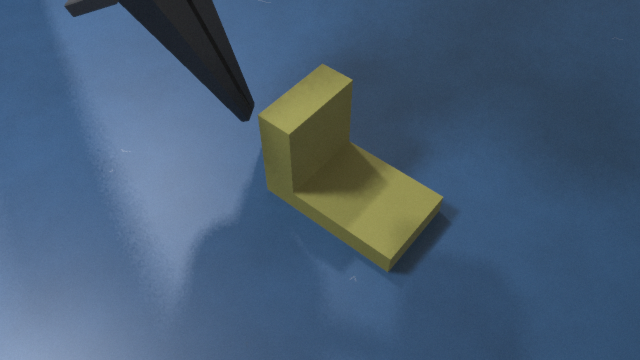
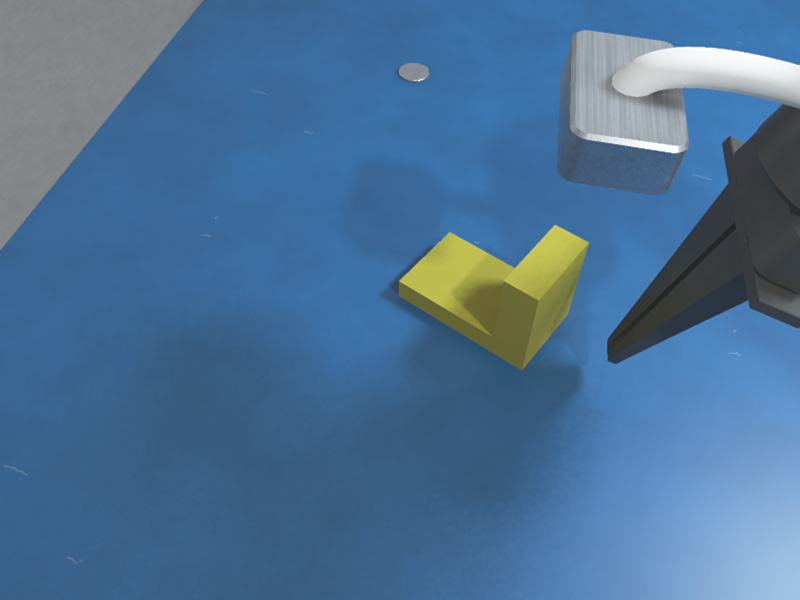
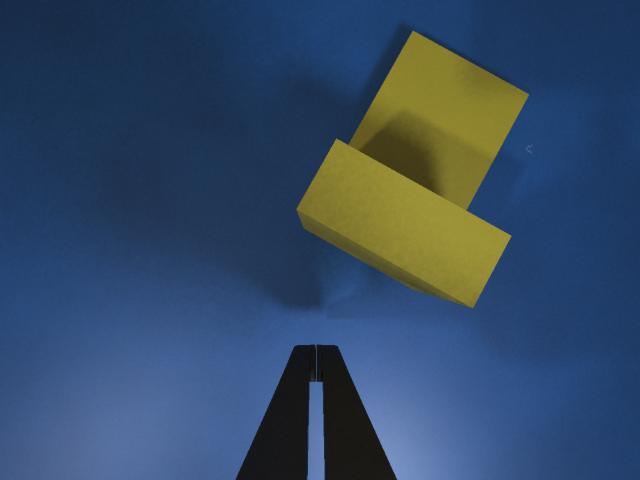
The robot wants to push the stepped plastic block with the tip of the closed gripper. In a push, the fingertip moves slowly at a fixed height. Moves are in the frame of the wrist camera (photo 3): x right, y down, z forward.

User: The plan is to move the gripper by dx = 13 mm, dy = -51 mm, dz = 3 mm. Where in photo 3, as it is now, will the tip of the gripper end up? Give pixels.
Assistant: (354, 199)

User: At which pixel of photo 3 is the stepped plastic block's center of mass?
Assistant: (402, 190)

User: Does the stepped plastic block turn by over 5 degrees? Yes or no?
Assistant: Yes
